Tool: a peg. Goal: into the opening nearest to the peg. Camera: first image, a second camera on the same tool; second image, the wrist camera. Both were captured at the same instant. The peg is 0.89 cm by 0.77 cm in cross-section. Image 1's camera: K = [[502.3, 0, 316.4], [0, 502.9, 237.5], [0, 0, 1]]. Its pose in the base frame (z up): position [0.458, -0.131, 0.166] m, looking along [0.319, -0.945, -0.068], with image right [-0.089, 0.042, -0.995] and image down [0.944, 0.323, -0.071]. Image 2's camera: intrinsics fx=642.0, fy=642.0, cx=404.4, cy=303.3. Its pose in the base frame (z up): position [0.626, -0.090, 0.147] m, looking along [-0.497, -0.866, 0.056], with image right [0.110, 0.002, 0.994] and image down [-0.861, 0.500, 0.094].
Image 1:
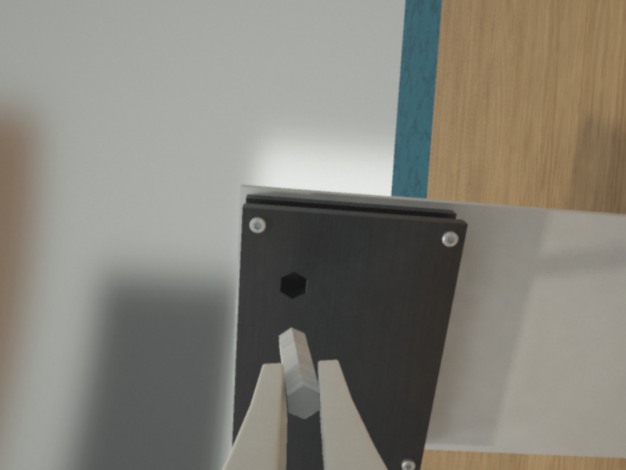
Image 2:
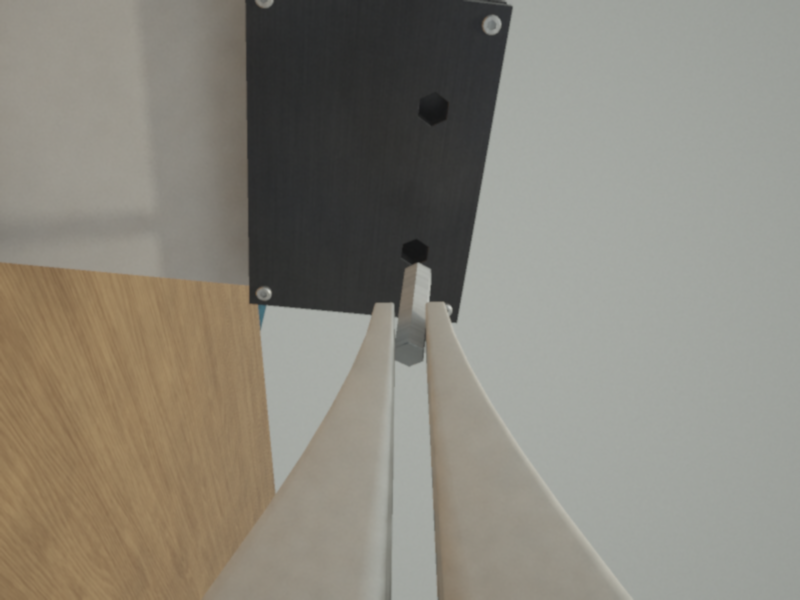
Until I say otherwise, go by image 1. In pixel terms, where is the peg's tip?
[292, 341]

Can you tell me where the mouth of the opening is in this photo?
[293, 285]

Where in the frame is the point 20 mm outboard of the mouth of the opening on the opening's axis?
[293, 312]

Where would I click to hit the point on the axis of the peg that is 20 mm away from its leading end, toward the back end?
[297, 370]

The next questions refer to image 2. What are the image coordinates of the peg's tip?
[418, 274]

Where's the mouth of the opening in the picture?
[414, 252]

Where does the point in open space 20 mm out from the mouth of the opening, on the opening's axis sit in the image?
[415, 279]

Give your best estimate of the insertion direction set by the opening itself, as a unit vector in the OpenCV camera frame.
[0.00, -0.50, 0.87]

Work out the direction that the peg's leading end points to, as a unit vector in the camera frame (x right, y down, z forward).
[0.08, -0.61, 0.79]

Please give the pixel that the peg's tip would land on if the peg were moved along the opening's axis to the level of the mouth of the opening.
[416, 237]

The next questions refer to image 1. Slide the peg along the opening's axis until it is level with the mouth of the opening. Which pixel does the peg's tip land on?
[292, 300]

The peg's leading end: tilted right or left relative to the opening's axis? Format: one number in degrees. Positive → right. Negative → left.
-5

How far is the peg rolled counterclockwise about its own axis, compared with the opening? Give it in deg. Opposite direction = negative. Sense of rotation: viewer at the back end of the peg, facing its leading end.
+7

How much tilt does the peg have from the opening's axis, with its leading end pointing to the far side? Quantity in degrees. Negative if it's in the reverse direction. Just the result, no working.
+8

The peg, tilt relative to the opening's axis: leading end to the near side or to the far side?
far side

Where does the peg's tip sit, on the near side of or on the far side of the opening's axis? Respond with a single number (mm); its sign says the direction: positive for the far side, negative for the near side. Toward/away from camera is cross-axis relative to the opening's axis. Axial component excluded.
+5.8

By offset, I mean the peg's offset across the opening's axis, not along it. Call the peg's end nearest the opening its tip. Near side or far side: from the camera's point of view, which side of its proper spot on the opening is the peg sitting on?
Far side

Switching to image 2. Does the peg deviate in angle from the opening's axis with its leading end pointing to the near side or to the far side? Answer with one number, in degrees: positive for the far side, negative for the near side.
-8
